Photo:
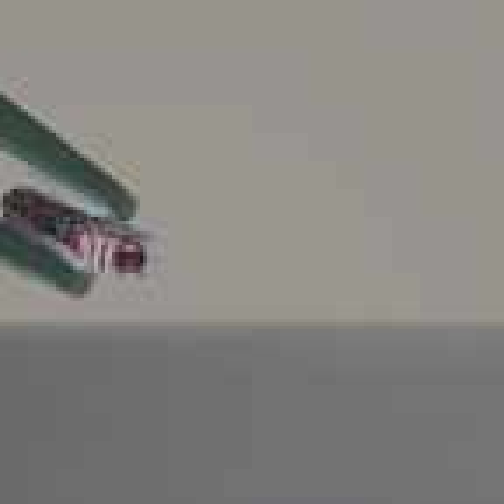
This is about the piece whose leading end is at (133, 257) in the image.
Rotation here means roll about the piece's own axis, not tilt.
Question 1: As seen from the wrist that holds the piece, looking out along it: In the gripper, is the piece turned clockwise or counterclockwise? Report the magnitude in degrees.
clockwise, 27.5°
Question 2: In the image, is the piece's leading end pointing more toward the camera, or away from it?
toward
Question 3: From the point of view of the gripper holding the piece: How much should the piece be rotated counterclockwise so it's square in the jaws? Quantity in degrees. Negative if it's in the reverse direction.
27.5
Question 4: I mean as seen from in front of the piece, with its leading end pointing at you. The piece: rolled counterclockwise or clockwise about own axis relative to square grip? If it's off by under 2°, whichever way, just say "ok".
counterclockwise
